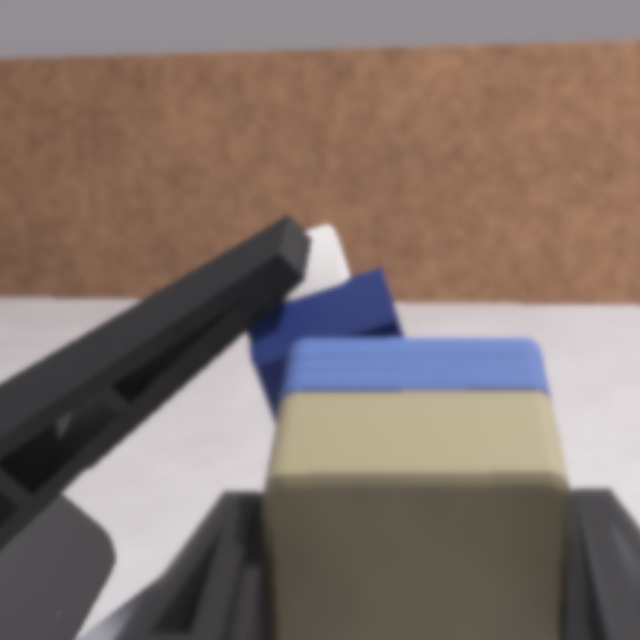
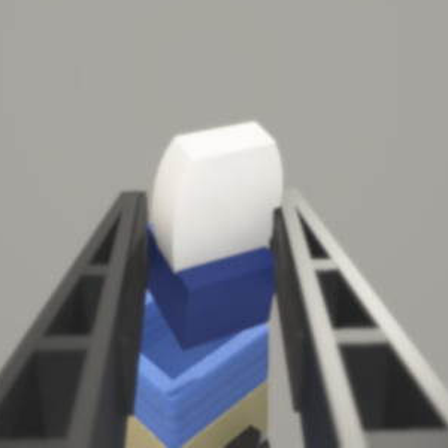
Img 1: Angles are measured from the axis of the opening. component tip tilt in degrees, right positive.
8.7

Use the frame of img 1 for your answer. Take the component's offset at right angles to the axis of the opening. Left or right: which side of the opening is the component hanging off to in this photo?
left
